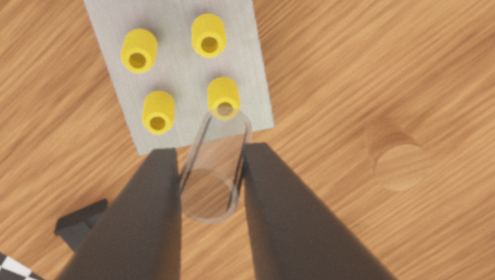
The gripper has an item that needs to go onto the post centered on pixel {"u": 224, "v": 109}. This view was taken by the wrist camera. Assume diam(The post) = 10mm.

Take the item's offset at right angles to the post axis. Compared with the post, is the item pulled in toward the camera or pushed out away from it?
Pulled in
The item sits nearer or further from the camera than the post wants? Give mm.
Nearer, 10.6 mm.
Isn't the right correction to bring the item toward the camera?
No
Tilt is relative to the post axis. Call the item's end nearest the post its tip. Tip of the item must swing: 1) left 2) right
1
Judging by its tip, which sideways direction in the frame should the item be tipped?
Left
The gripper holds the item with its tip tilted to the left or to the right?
The tip is tilted to the right.
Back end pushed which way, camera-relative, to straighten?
Away from the camera.
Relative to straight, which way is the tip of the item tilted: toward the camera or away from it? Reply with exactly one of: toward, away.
away
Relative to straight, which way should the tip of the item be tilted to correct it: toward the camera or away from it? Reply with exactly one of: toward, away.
toward
